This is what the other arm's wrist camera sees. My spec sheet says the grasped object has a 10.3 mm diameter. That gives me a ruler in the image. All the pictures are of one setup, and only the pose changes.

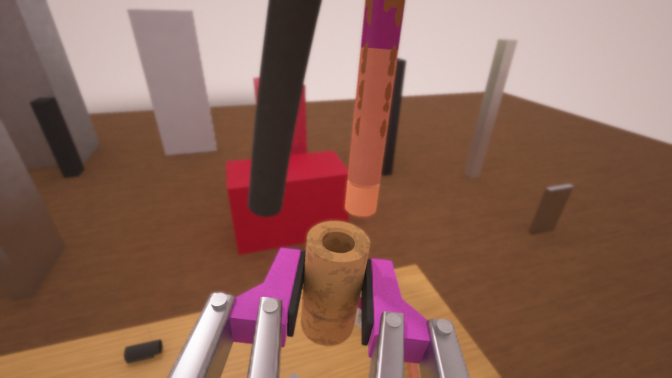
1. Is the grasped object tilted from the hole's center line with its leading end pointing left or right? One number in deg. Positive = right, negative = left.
2
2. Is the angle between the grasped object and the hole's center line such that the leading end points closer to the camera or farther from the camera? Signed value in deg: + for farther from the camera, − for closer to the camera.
-7

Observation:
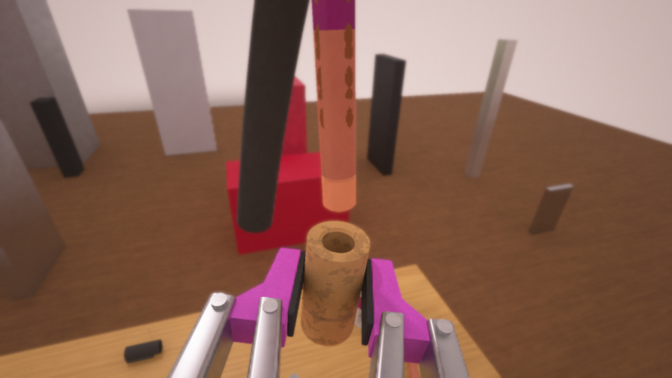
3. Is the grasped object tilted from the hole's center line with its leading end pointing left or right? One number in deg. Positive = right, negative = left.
8
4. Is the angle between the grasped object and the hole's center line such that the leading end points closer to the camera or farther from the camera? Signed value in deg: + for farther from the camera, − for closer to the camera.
-2

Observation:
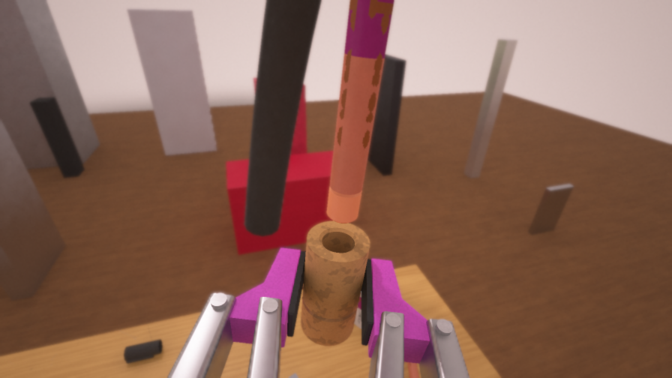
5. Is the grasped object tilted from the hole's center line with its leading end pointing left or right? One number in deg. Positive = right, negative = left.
0
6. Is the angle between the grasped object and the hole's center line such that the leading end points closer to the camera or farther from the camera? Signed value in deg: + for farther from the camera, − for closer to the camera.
0

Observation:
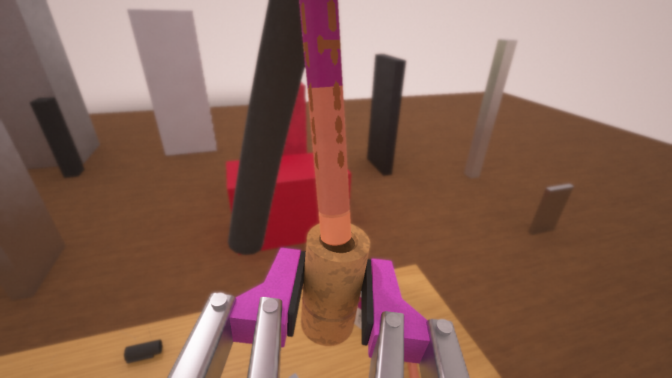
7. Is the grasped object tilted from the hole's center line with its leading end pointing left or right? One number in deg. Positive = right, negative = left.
11
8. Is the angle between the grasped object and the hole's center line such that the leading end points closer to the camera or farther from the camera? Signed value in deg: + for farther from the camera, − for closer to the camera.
-10

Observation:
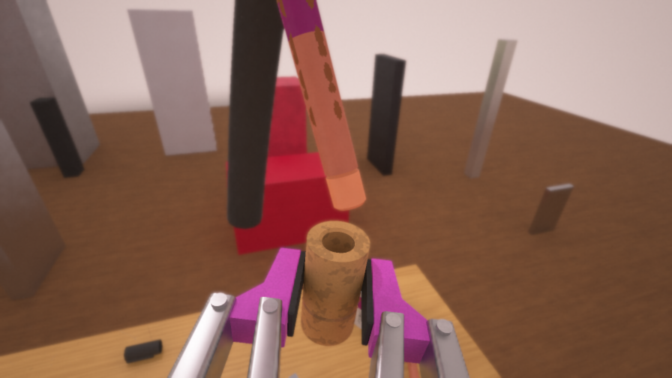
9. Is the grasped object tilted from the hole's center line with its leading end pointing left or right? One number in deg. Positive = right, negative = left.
22
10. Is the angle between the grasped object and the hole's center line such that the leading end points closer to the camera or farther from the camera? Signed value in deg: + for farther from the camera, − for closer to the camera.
-14

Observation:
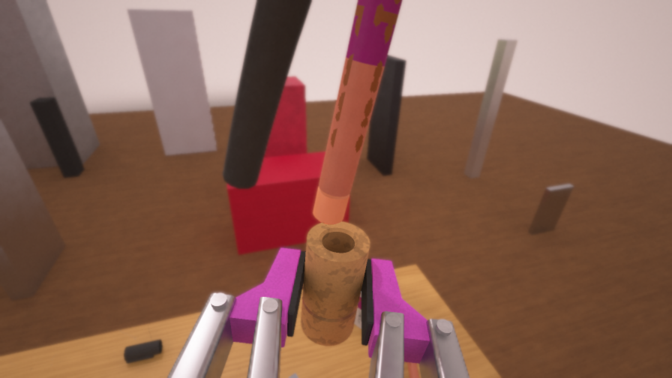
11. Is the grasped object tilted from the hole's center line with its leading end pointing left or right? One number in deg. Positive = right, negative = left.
-6
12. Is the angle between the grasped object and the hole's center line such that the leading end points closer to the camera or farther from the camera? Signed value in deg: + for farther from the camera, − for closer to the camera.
-1

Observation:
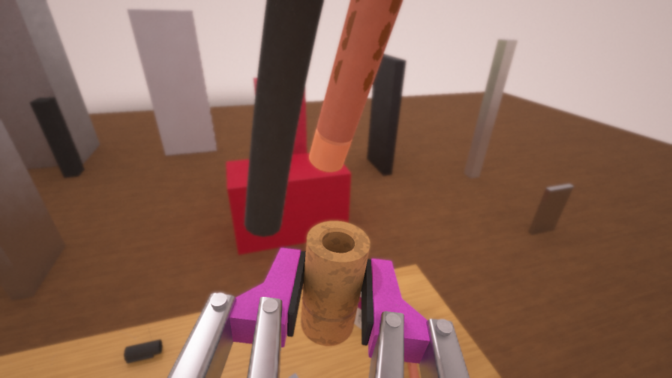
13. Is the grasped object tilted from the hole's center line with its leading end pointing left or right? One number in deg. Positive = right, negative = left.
-10
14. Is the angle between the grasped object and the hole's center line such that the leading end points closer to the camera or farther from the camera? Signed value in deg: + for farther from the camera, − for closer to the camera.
12

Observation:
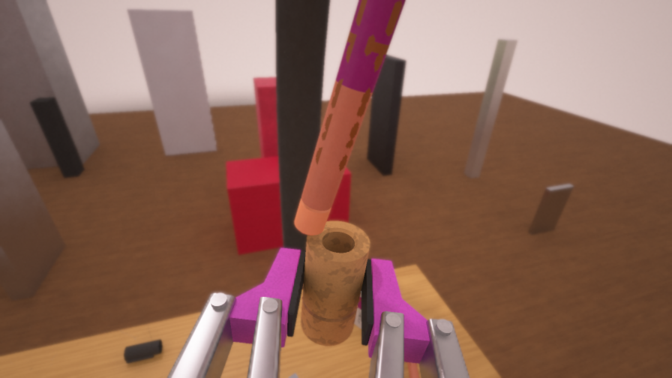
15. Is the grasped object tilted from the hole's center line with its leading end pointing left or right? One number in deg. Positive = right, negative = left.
-11
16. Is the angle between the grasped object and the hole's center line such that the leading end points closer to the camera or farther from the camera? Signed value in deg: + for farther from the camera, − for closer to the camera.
2
